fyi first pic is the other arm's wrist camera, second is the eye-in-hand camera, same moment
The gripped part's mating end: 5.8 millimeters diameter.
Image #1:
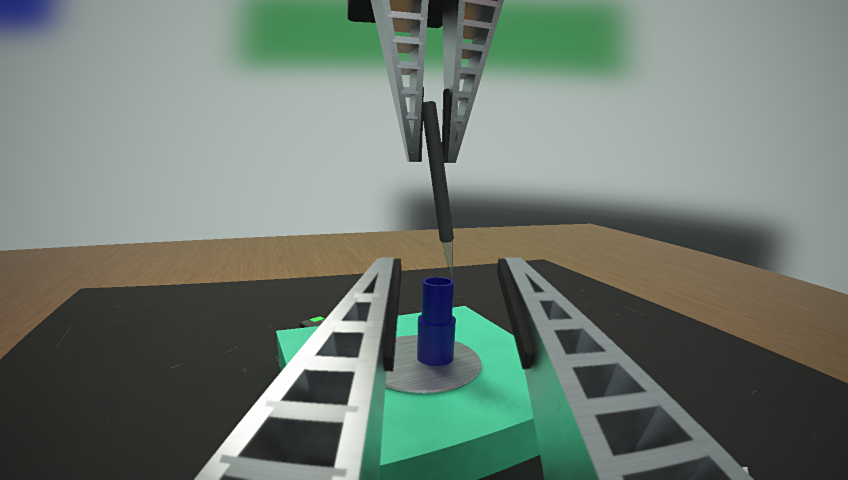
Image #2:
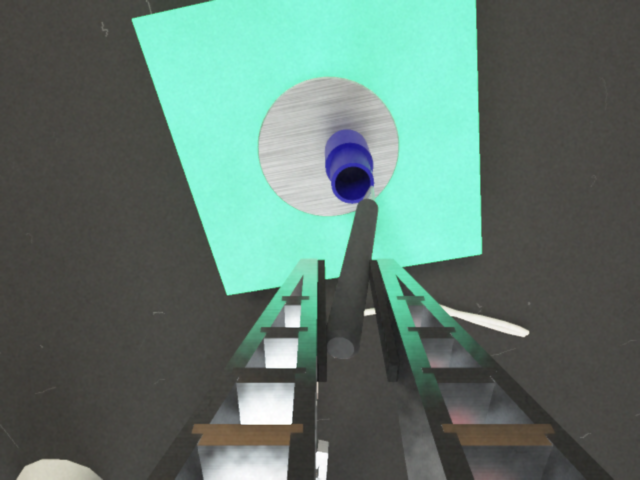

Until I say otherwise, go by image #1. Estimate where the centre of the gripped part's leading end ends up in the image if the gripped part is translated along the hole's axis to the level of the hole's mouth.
(451, 281)

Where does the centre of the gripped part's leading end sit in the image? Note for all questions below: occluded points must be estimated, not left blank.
(451, 277)

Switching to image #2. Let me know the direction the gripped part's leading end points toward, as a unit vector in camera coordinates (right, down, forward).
[0.17, -0.45, 0.88]

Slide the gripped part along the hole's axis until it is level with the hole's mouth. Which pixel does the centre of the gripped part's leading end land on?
(371, 185)

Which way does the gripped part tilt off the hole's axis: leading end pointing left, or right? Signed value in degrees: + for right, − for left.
10

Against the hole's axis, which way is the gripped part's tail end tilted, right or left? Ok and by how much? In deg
Left, 10°

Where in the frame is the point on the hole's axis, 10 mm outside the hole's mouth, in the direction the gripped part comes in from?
(354, 193)

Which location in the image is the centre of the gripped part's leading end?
(371, 187)

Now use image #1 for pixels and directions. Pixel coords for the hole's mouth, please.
(438, 281)

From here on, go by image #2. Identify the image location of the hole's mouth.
(352, 183)

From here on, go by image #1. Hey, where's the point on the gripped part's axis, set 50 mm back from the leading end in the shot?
(439, 181)

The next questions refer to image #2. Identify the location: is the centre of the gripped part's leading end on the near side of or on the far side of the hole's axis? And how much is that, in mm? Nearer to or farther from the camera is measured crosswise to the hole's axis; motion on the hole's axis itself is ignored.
Far side, 2.6 mm

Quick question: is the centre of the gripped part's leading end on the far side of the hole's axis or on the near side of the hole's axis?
Far side

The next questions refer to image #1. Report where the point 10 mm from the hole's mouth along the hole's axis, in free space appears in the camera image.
(438, 262)

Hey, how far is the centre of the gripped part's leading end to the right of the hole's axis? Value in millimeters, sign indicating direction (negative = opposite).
6.9
